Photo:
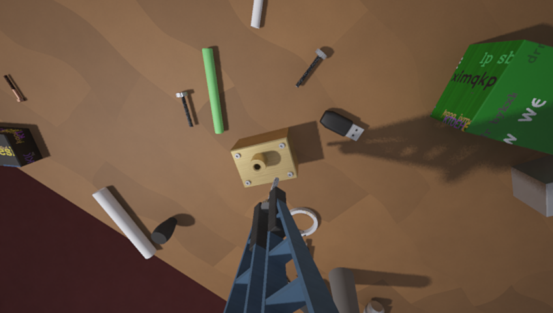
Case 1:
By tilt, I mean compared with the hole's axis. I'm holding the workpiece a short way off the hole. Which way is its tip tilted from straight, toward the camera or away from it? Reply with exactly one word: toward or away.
toward
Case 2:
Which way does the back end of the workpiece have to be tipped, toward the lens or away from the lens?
Toward the lens
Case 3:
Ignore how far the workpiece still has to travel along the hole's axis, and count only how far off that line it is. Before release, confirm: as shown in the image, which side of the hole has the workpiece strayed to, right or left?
Right
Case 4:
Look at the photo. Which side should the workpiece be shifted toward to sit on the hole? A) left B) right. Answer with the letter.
A
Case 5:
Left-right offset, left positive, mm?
-17.1 mm
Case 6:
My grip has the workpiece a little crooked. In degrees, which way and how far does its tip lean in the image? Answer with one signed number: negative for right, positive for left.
-2.3°
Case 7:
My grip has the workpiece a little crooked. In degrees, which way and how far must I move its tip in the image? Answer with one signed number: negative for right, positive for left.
2.3°
